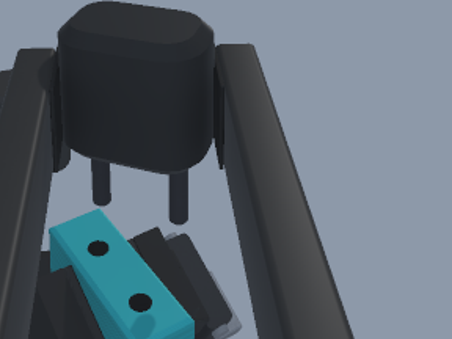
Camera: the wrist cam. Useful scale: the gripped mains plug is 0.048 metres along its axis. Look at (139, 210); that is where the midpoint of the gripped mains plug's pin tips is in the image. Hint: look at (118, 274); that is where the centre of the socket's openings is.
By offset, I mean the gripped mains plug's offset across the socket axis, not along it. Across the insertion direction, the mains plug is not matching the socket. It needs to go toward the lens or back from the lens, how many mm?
Toward the lens, 6.5 mm.
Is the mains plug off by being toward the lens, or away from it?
Away from the lens, 6.5 mm.
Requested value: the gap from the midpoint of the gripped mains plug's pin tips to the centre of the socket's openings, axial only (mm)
12.1
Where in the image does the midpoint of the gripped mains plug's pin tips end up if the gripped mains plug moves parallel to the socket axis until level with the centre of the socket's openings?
(139, 253)
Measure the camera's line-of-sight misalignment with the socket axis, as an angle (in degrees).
46
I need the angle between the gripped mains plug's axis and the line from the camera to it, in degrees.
52
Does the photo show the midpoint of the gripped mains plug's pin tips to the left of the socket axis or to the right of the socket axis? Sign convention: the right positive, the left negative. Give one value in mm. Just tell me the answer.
5.0
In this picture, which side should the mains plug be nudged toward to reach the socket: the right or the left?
It should be nudged toward the left.
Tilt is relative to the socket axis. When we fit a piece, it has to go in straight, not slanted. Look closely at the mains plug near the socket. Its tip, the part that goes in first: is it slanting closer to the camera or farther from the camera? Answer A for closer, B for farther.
A
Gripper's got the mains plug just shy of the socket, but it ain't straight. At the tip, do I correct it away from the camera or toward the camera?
Away
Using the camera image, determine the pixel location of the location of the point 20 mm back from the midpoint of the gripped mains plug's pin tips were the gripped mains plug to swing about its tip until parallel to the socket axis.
(139, 137)
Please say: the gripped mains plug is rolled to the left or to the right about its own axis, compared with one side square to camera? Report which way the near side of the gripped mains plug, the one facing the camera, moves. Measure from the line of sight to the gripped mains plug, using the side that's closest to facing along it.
left
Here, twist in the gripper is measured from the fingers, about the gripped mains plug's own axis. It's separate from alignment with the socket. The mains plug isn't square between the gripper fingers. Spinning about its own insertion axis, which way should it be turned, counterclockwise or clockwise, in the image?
counterclockwise
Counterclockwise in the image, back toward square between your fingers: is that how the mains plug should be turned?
Yes
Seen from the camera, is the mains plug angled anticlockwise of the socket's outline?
Yes
